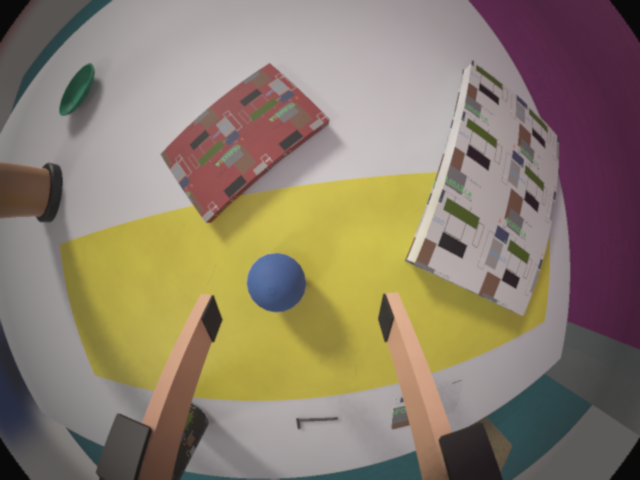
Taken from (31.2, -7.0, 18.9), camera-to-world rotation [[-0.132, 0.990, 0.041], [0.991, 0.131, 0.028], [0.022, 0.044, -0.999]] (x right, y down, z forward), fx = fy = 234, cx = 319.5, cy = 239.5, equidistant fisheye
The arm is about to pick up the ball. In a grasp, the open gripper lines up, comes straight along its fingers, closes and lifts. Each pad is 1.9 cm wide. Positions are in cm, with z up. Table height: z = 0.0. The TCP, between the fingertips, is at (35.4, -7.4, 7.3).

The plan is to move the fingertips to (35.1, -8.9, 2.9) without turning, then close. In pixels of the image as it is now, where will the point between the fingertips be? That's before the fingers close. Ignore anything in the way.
(281, 281)

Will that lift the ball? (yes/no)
yes

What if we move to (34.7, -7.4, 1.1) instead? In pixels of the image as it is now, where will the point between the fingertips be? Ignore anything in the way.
(304, 273)

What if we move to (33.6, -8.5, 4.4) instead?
(285, 264)

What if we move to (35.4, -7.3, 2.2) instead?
(302, 286)

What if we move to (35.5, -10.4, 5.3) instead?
(250, 292)
